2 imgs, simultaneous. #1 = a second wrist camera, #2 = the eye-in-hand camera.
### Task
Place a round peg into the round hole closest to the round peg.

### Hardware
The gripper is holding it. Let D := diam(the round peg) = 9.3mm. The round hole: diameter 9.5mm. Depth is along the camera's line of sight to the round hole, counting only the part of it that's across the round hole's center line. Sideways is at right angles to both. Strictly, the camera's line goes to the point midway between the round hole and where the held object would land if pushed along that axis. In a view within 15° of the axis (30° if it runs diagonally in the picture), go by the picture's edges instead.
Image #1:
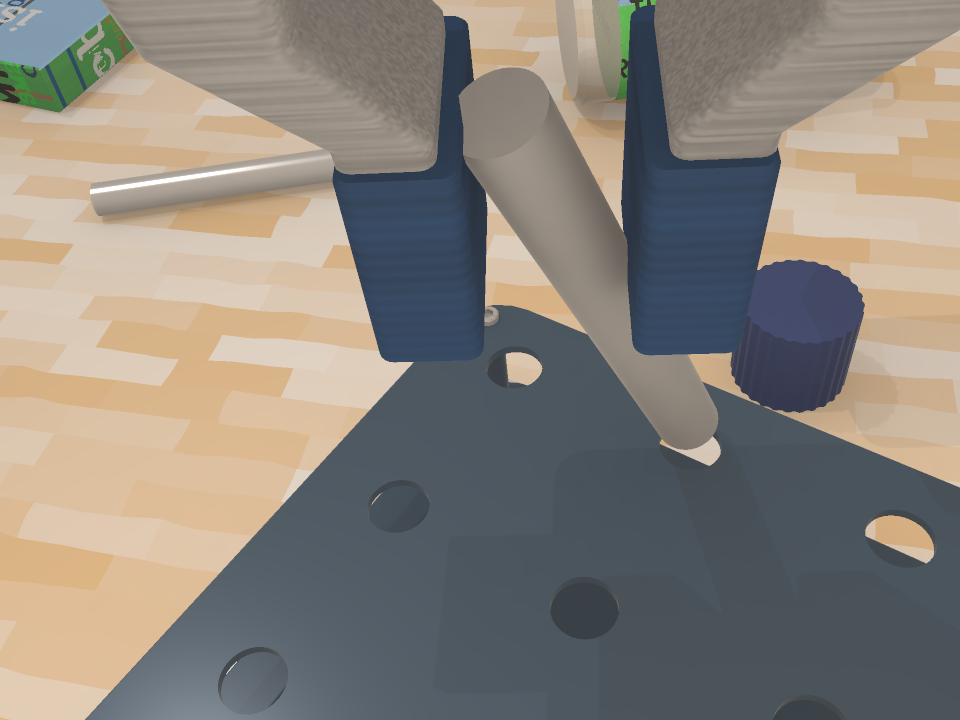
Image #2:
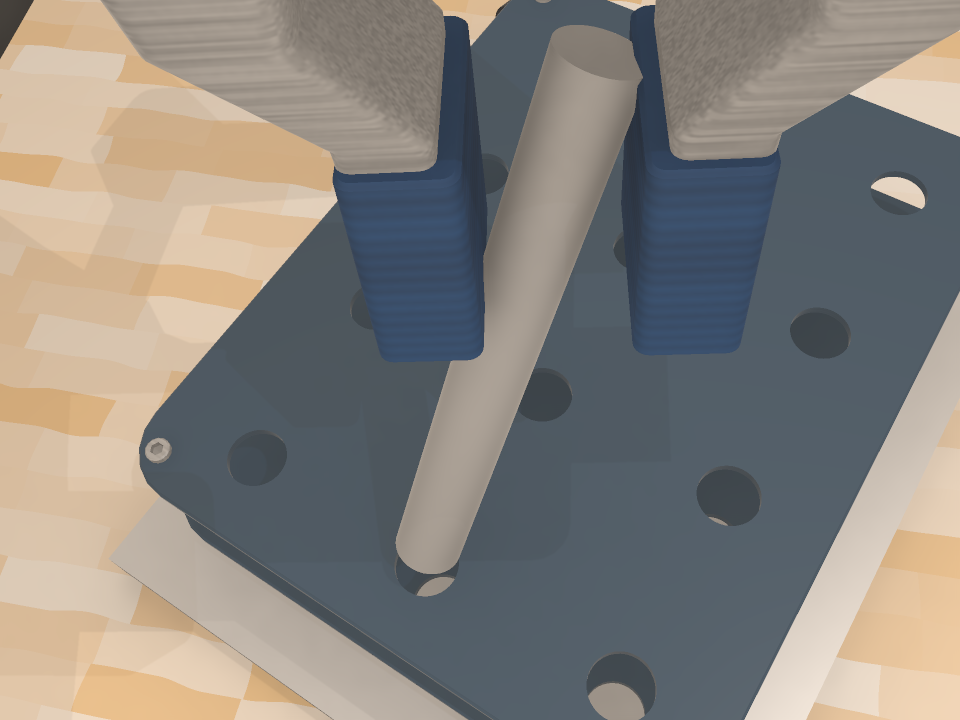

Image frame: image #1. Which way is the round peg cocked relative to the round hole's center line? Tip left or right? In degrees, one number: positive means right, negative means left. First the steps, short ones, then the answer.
Tip at (686, 420)
50 mm back along its center line: (589, 262)
If it were straight, that would be at (716, 141)
The difference has a component of 108.9 px left
At about 9.22 px/mm, that's 108.9 / 9.22 = 11.8 mm
Its rear end leans asin(11.8 / 50) = 14° that way, so its tip points right
Final answer: 14
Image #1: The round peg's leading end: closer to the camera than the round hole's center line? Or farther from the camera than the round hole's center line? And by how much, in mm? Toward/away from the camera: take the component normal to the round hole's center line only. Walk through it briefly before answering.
Image #1: tip at (686, 420), round hole at (690, 444)
Image #2: tip at (428, 545), round hole at (426, 564)
Let g be the gap along the axis, d the offset away from image #1's camera, and s the offset to the right in image #1
s ≈ -0.9 mm
In image #1 it looks 3.6 mm out along the axis: 0.61 g + 0.79 d = 3.6
In image #2 it looks 2.3 mm out along the axis: 0.32 g - 0.79 d + 0.53 s = 2.3
Solving: g = 6.9 mm, d = -0.7 mm
Final answer: 0.7 mm closer
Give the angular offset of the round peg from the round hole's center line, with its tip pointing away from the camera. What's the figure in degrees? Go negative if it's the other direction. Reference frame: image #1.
20
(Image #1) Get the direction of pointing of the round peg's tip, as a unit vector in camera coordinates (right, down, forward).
[0.38, 0.39, 0.84]
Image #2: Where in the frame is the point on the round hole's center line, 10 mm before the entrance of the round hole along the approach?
(418, 542)
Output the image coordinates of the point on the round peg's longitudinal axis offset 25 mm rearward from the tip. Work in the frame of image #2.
(468, 430)
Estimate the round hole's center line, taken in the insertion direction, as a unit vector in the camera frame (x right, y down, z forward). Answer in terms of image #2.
[0.07, 0.48, 0.87]
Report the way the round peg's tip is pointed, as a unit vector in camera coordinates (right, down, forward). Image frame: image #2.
[-0.24, 0.69, 0.68]
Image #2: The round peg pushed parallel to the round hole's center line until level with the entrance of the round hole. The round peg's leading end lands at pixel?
(433, 560)
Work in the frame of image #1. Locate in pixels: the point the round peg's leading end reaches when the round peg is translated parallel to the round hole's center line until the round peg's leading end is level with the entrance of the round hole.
(683, 447)
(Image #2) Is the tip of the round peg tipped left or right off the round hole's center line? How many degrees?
22 degrees left
